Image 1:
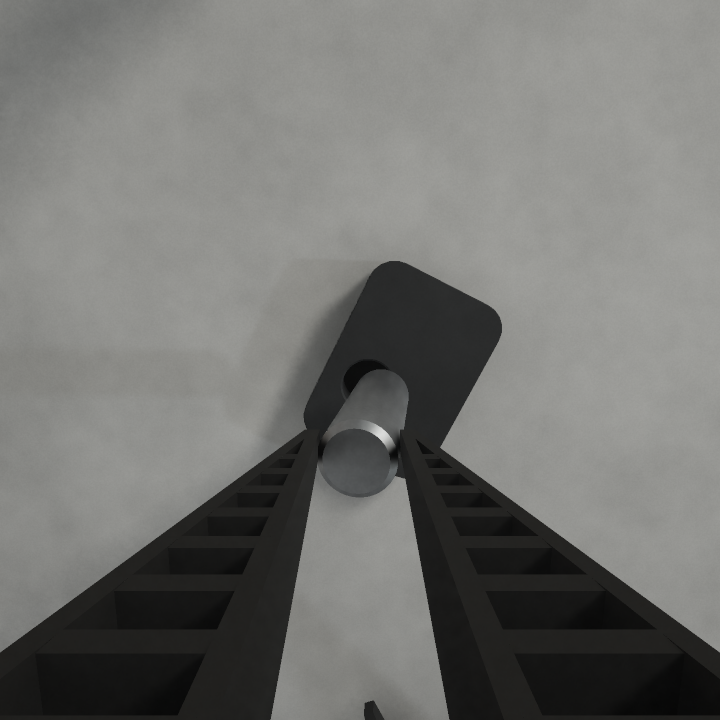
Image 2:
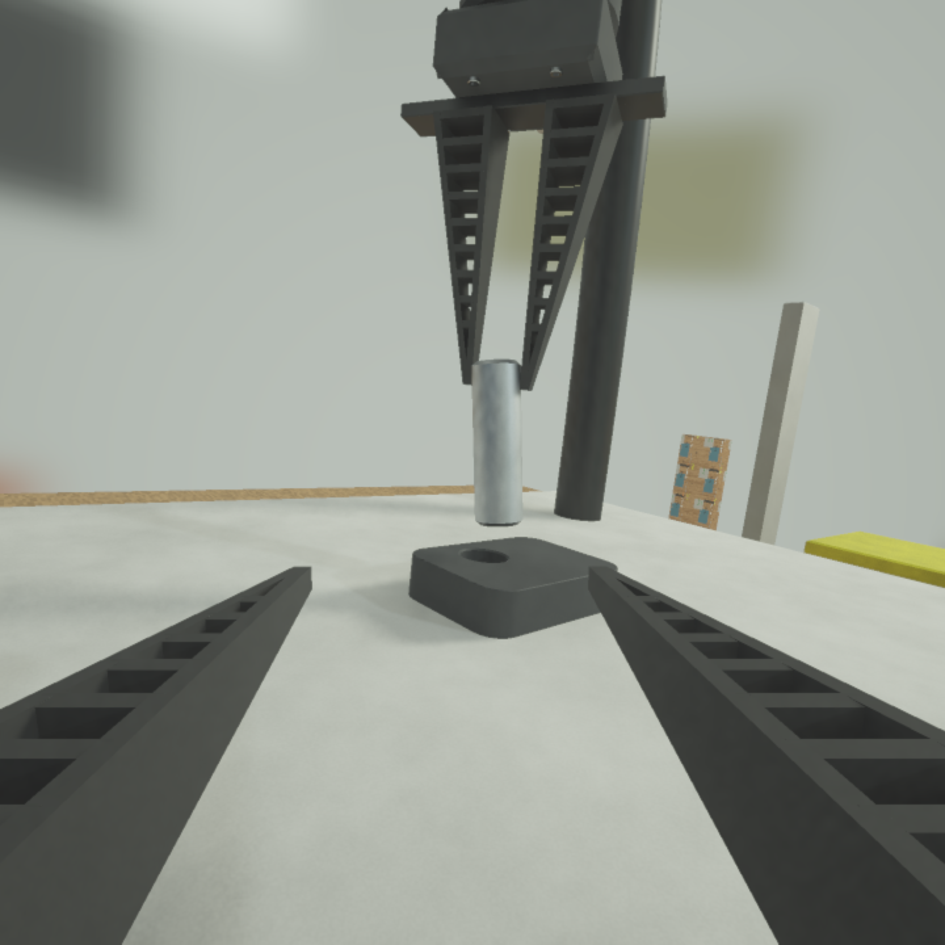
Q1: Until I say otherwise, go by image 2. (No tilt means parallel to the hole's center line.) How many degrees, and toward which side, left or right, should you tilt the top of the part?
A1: 8 degrees, right
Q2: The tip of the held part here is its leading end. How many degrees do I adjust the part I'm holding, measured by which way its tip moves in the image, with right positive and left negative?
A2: -8°
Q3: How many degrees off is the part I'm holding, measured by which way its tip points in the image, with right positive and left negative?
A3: 8°
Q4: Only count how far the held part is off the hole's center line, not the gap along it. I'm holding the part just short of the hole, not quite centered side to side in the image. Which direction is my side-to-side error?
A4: Rightward.
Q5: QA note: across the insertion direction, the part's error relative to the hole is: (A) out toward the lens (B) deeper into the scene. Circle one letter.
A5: A
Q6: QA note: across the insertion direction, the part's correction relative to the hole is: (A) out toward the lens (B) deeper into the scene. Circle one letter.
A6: B
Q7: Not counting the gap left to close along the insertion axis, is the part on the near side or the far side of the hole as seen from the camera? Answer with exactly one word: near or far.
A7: near
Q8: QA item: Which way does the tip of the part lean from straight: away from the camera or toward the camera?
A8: The tip leans 2° toward the camera.
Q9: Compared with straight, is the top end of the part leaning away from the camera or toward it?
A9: Away
